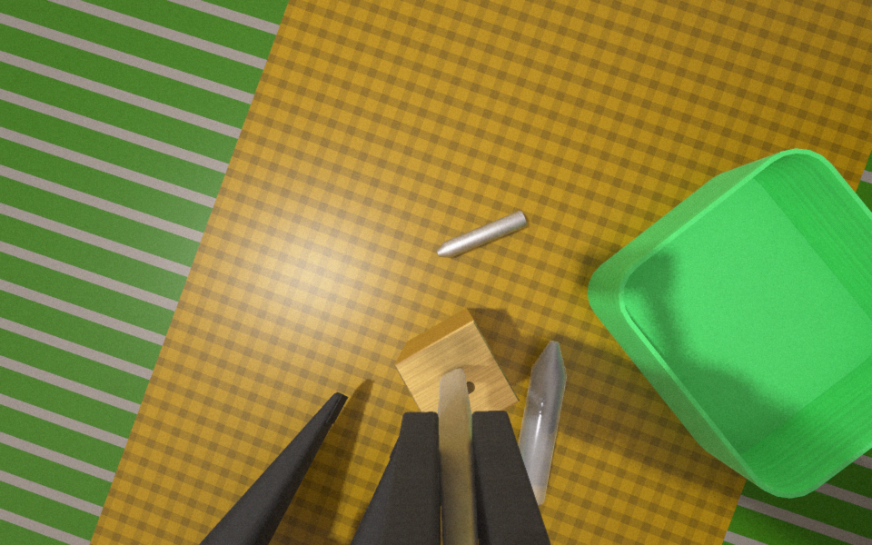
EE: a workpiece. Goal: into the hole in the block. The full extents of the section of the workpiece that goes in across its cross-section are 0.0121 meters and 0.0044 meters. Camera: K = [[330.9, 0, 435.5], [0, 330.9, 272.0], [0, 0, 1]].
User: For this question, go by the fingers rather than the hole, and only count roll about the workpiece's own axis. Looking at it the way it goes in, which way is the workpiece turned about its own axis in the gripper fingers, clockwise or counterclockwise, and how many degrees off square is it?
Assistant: 26° counterclockwise

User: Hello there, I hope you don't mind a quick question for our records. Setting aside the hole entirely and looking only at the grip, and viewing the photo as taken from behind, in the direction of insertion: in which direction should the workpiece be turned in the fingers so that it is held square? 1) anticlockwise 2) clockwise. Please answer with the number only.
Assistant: 2

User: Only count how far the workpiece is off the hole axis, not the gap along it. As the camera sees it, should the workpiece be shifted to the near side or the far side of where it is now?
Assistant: the far side

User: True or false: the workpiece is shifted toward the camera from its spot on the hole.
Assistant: True

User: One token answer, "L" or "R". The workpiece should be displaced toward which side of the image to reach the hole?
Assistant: R

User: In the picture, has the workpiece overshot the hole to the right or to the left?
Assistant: It has overshot to the left.
